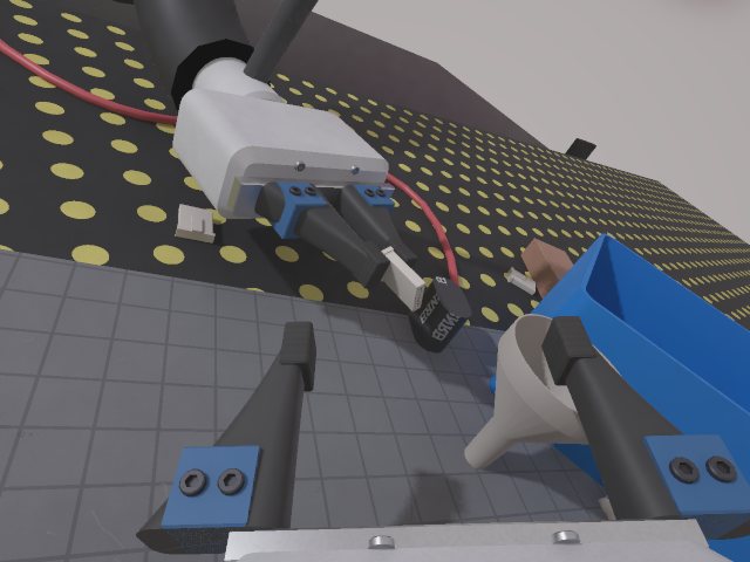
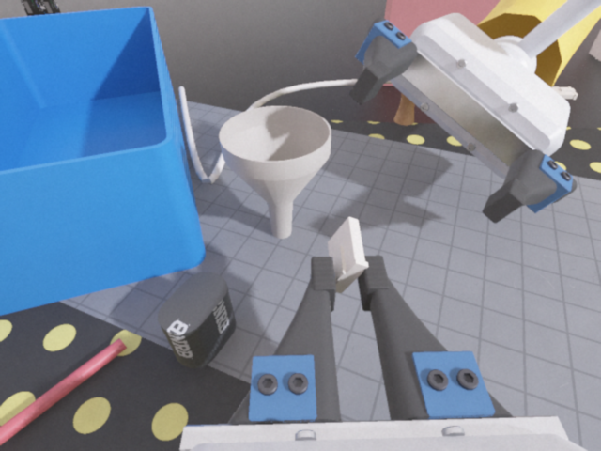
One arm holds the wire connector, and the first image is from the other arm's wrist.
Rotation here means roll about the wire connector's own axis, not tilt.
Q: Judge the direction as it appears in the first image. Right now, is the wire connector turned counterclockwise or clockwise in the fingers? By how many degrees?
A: 26° counterclockwise
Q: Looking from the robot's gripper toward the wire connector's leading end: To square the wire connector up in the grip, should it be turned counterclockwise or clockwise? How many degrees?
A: 26° counterclockwise
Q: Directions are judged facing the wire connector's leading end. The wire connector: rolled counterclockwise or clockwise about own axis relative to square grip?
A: Counterclockwise
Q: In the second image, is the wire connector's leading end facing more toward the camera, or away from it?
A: Away
